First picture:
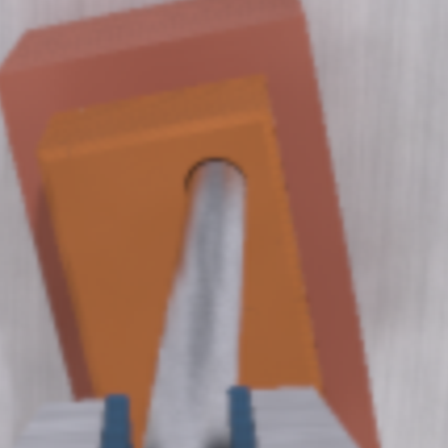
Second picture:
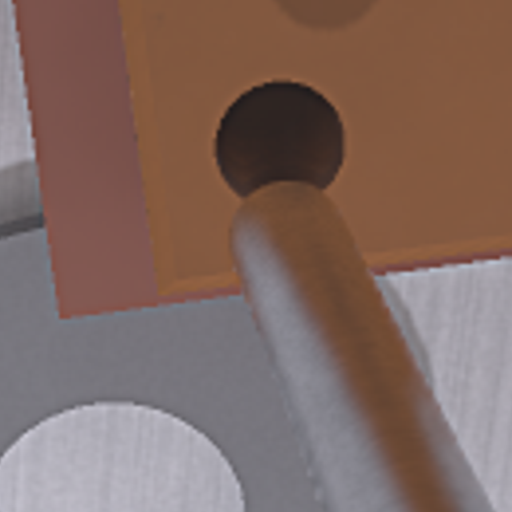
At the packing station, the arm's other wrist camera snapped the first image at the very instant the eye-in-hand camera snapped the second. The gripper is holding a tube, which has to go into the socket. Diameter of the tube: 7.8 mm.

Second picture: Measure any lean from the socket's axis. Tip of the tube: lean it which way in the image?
Right

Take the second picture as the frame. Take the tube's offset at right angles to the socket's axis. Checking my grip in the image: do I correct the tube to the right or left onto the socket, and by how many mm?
Right, 1.4 mm

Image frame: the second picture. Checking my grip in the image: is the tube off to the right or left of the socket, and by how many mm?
Left, 1.4 mm

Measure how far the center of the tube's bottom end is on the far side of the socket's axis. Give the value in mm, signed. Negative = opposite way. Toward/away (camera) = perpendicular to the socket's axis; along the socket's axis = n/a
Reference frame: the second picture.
3.0

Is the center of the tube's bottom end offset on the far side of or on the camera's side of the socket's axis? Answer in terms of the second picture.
far side
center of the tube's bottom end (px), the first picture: (216, 189)
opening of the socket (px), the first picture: (215, 188)
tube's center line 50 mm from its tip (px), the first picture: (200, 340)
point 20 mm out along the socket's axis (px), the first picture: (215, 232)
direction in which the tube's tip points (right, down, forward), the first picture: [0.05, -0.36, 0.93]
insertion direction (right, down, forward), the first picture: [0.01, -0.35, 0.94]
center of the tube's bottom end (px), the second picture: (286, 239)
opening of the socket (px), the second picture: (280, 145)
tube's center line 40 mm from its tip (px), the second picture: (374, 437)
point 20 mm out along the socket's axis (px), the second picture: (305, 226)
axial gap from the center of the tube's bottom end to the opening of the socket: 11.5 mm
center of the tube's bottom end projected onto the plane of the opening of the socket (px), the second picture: (273, 192)
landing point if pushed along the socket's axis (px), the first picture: (216, 165)
